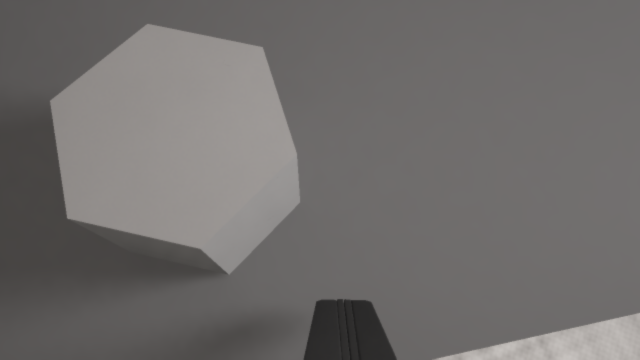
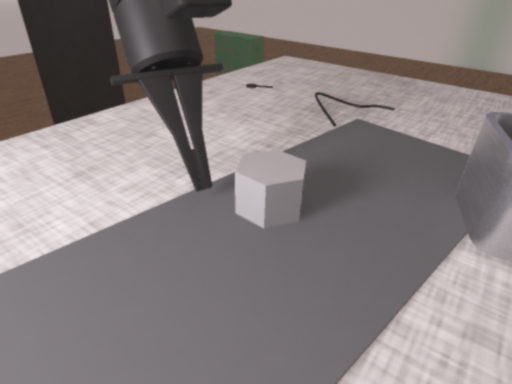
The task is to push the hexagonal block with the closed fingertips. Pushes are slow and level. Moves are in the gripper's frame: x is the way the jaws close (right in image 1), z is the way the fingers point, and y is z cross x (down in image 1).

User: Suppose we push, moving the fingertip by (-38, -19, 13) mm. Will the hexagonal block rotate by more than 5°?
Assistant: Yes
